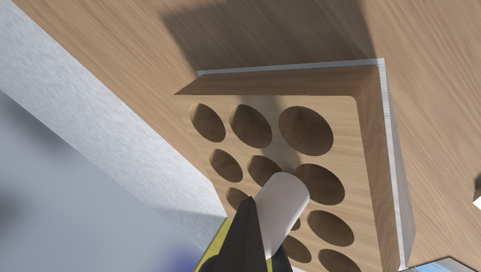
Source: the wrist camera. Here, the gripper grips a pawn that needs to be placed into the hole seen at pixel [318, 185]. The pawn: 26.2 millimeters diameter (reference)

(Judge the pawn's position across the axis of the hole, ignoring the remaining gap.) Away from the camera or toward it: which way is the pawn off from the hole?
away

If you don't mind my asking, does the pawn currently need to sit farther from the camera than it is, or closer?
closer

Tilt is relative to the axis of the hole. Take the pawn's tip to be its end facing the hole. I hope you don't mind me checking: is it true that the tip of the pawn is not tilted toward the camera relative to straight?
Yes

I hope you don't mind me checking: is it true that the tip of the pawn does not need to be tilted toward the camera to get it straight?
No

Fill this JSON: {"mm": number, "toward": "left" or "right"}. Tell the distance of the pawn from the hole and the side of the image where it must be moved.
{"mm": 11.8, "toward": "right"}
